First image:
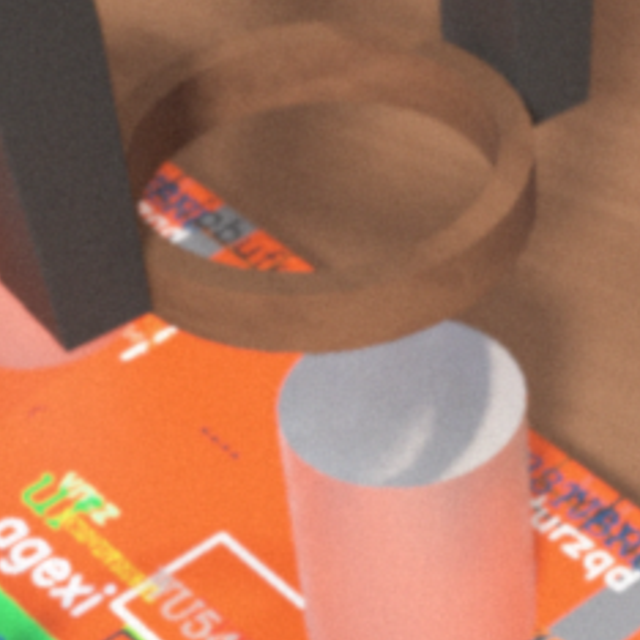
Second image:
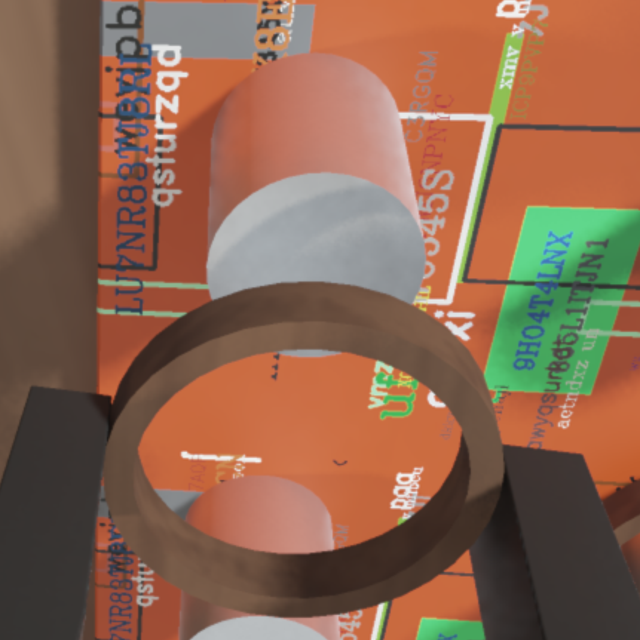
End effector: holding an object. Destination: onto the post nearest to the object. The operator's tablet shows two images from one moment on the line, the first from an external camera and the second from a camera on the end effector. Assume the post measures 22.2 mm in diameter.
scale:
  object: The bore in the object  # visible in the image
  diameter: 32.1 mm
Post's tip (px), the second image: [314, 270]
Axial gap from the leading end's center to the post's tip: 14.8 mm
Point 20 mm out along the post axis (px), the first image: [385, 228]
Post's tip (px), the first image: [401, 399]
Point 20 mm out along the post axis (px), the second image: [323, 385]
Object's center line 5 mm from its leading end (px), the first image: [315, 166]
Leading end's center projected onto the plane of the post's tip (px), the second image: [291, 354]
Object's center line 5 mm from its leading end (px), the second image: [297, 472]
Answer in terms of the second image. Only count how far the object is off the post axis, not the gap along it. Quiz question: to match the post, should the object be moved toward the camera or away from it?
Toward it
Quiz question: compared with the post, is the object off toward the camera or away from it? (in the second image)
Away from it
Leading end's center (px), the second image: [295, 440]
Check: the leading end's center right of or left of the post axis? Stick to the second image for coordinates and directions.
Left
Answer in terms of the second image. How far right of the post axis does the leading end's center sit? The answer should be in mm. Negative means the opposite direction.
-2.9
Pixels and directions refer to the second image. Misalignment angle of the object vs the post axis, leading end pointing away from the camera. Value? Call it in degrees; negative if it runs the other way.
0
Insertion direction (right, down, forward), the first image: [-0.01, 0.74, 0.67]
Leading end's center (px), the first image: [320, 210]
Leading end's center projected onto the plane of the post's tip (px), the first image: [335, 335]
